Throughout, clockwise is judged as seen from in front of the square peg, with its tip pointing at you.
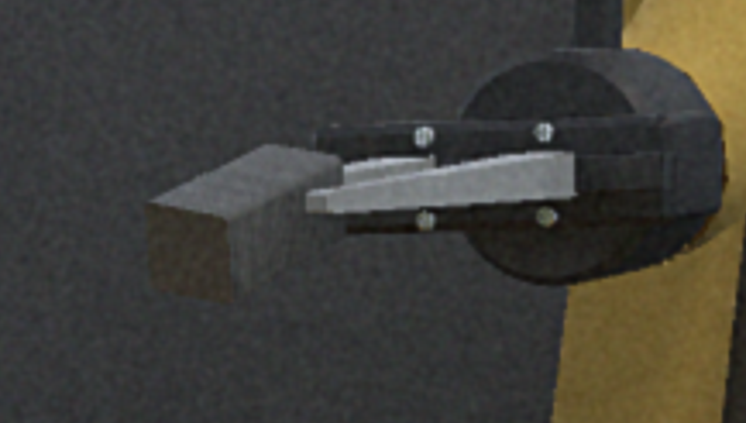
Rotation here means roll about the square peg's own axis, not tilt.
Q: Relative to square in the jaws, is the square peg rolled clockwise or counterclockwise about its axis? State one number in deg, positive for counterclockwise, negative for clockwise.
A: -10

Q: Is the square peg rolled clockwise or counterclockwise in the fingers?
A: Clockwise
